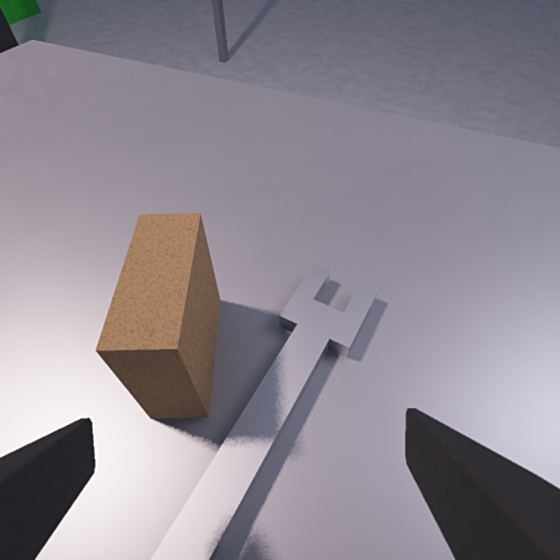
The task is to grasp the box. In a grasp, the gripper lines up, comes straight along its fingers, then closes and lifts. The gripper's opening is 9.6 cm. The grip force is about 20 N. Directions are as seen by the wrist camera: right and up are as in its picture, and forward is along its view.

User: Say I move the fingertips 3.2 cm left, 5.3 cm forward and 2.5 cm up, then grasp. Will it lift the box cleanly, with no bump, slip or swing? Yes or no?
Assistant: Yes

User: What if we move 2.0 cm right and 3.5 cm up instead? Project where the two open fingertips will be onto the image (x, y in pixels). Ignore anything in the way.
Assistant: (158, 331) and (468, 323)
